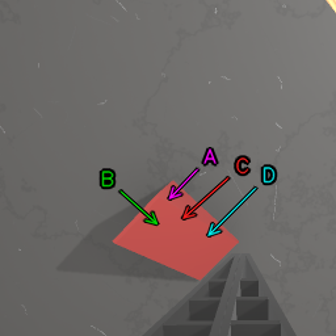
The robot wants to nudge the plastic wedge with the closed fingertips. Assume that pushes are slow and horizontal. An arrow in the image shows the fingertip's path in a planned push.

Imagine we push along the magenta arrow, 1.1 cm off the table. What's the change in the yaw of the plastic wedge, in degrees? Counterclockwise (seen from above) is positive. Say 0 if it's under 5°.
21
